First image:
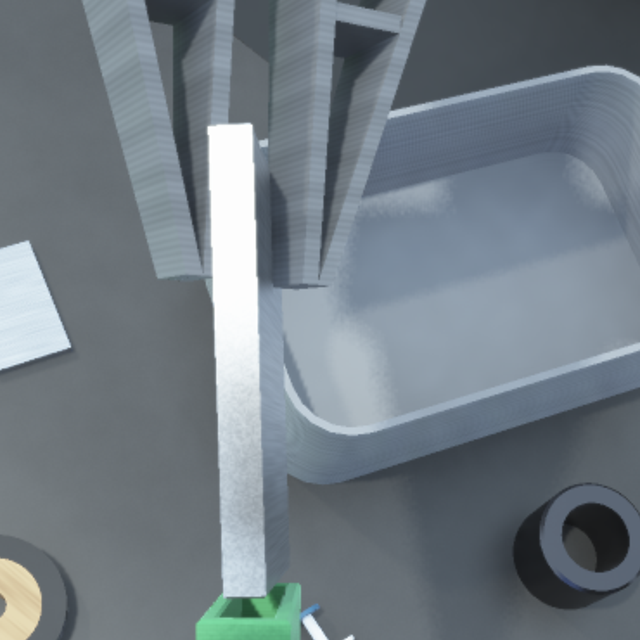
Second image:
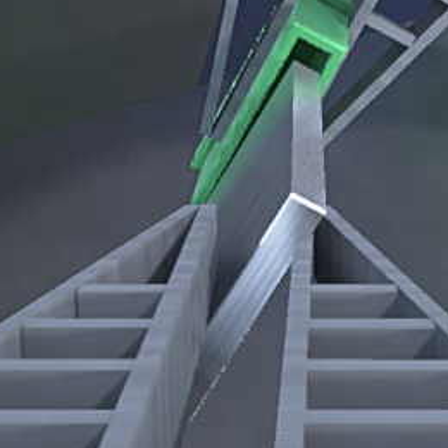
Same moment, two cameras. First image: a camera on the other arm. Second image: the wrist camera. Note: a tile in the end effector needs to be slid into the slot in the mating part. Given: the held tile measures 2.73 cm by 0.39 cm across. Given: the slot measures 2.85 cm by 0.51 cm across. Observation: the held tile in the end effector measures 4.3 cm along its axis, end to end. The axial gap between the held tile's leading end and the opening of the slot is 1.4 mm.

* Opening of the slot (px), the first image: x=255, y=598
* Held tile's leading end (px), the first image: x=260, y=582
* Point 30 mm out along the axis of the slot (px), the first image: x=259, y=302
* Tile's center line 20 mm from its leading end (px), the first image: x=254, y=388
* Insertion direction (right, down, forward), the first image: [-0.01, 1.00, 0.02]
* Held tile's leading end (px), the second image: x=255, y=149
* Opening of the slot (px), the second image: x=265, y=134
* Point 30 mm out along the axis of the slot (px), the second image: x=246, y=228
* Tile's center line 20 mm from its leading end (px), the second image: x=249, y=212
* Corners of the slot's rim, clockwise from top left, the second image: x=298, y=37, x=331, y=55, x=234, y=226, x=202, y=210
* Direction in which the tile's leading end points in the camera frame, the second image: [-0.04, -0.28, 0.96]
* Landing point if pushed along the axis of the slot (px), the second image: x=256, y=145
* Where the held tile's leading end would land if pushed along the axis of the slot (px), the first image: x=260, y=596
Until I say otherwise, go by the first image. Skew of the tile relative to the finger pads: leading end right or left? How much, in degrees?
Right, 1.3 degrees
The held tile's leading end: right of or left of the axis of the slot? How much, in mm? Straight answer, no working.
Right, 0.5 mm
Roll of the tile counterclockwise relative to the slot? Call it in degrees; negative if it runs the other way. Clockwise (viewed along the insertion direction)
-2.5
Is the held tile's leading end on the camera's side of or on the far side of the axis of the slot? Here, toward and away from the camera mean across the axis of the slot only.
Far side
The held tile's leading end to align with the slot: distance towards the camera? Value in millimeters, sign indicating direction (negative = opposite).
2.0
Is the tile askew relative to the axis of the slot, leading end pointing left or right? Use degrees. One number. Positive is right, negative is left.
2.4
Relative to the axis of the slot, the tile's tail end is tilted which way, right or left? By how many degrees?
Left, 2.4 degrees
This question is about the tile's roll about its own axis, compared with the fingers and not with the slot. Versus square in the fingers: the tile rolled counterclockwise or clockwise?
Clockwise
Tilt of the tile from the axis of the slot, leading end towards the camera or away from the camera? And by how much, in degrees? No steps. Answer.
Away, 0.1 degrees
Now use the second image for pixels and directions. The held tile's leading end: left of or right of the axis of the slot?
Left
